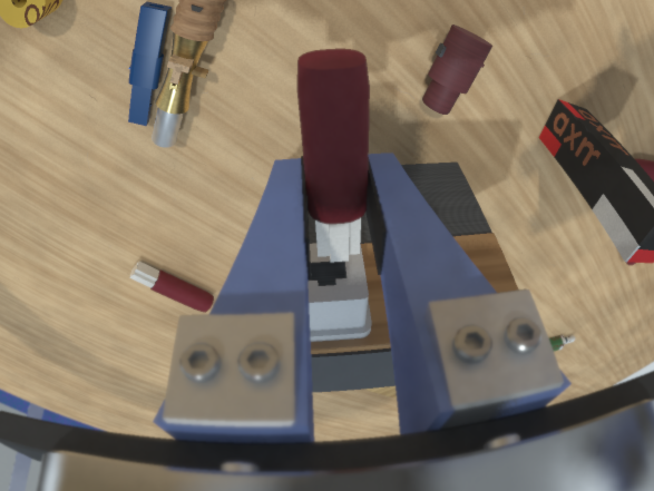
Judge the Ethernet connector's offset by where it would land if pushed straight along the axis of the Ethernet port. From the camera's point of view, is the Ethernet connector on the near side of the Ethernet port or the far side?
The far side.

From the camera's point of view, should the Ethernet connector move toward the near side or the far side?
Toward the near side.

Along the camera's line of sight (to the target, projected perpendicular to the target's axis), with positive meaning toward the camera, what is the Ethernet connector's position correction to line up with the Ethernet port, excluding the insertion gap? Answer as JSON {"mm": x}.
{"mm": 1}

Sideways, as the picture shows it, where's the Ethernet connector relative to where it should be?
Too far right

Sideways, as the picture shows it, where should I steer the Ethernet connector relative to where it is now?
Further left
